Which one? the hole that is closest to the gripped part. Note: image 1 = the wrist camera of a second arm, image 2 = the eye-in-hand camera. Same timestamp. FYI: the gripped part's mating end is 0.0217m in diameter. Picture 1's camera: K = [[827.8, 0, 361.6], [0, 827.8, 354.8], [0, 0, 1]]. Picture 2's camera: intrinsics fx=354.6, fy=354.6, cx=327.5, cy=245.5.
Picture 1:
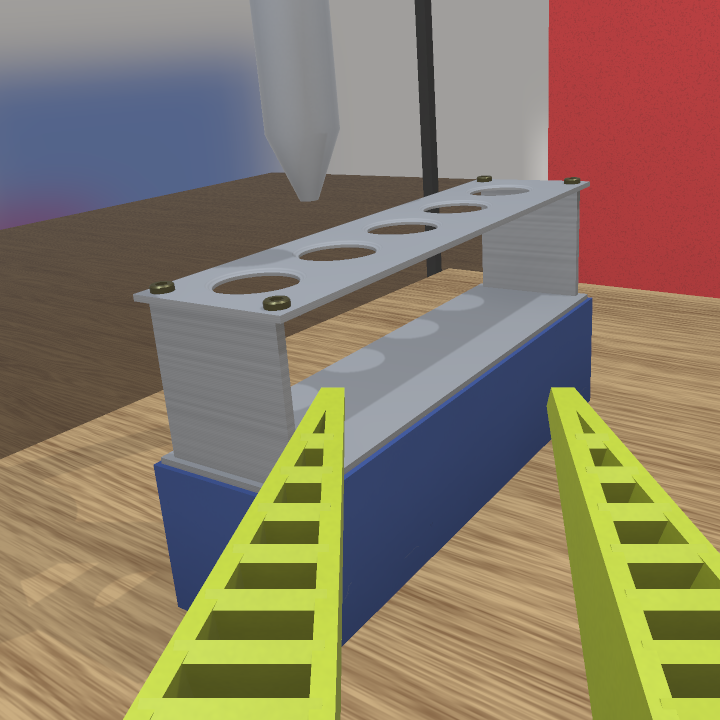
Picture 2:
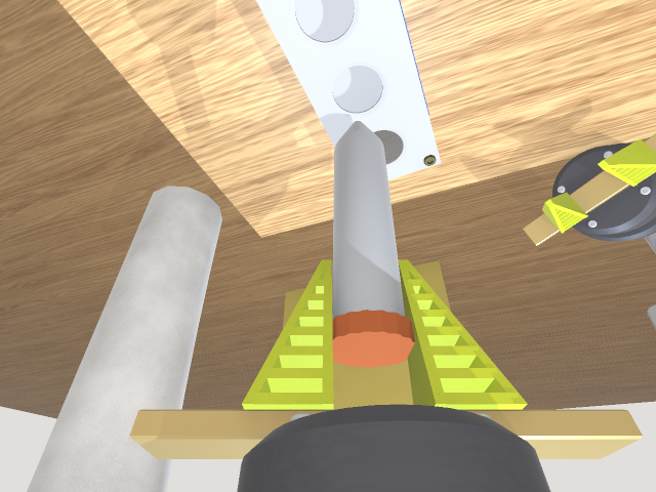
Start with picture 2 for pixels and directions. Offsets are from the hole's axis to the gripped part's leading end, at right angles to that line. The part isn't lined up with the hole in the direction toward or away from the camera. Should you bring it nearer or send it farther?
Nearer
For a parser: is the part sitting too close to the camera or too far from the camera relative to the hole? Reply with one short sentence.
It is too far from the camera.
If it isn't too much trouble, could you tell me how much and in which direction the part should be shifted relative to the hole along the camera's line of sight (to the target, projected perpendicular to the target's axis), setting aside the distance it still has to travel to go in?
7.6 mm toward the camera
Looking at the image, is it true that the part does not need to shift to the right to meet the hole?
No
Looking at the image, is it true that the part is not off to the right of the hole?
Yes
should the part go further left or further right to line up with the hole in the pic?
further right
